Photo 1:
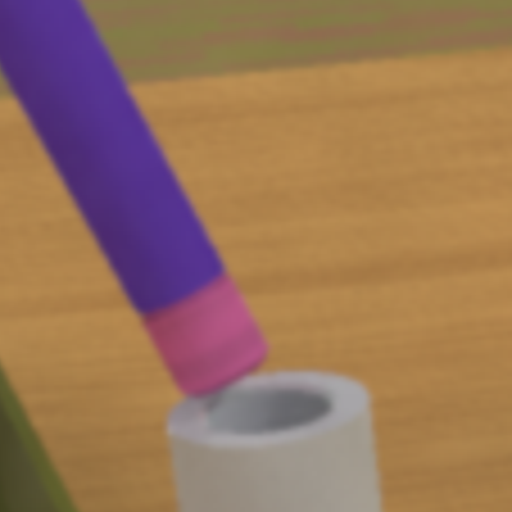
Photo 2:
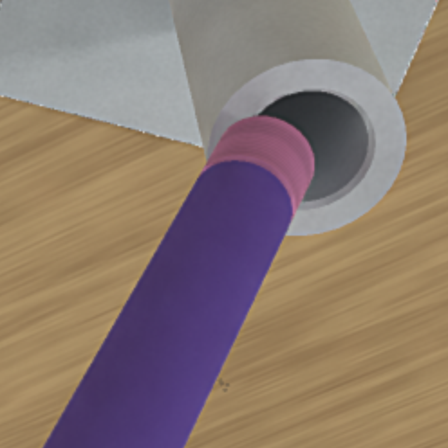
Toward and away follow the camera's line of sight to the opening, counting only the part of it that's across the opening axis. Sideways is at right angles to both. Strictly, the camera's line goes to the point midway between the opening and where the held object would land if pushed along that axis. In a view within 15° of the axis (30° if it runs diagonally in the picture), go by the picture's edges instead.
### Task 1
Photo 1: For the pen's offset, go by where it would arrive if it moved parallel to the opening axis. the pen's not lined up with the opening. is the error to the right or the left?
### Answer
to the left

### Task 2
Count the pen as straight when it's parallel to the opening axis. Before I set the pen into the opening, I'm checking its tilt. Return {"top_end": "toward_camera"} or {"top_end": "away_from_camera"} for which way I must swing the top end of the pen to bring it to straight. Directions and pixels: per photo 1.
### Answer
{"top_end": "toward_camera"}

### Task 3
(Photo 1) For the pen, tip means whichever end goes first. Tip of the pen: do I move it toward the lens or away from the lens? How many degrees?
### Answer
Away from the lens, 8°

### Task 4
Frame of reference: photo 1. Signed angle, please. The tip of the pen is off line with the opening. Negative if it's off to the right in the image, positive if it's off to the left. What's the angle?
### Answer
-21°

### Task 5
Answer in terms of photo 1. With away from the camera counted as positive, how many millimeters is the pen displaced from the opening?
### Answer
3.0 mm
